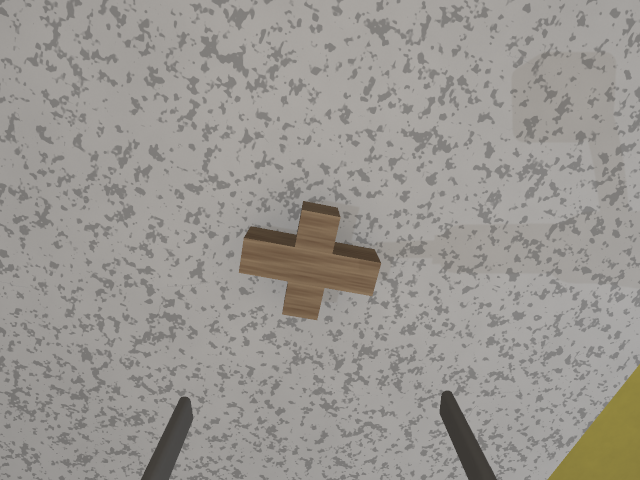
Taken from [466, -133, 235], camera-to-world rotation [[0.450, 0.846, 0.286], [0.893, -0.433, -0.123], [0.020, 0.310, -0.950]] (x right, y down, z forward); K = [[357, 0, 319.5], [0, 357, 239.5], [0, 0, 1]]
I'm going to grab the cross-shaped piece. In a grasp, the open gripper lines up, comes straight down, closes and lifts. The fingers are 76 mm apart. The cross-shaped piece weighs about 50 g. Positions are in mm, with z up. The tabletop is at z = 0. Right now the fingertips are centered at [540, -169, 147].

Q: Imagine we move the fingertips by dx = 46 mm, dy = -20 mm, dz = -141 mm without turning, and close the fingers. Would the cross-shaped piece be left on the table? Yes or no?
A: Yes
